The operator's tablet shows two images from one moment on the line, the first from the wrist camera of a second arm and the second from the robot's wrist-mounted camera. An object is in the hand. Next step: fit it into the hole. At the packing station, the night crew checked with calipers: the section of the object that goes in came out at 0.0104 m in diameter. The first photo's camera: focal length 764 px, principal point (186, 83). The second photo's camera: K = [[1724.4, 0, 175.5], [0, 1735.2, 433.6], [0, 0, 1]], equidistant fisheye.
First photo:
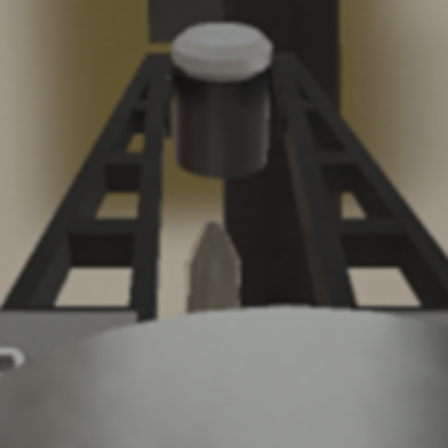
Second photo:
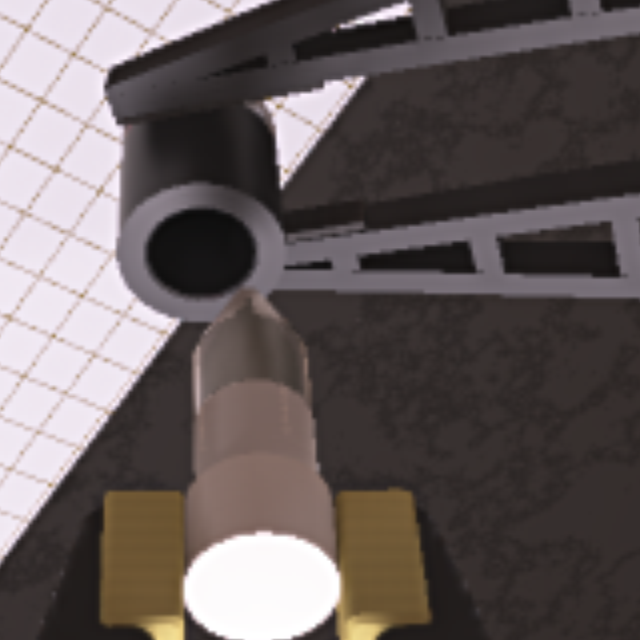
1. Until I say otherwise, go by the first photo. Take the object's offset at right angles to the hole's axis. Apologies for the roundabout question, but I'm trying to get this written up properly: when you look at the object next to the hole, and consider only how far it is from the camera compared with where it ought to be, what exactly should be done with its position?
Move it farther from the camera
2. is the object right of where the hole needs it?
no
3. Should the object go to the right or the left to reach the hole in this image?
The right
